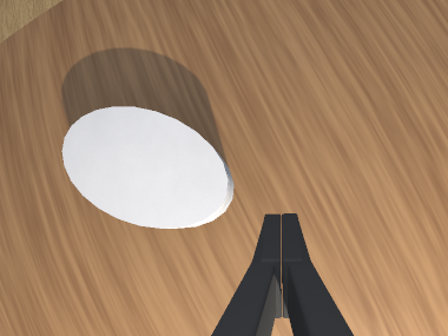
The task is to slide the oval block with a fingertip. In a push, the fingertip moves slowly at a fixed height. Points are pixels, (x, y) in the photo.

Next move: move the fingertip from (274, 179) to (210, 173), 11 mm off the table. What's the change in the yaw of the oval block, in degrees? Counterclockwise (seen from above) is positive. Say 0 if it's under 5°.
0
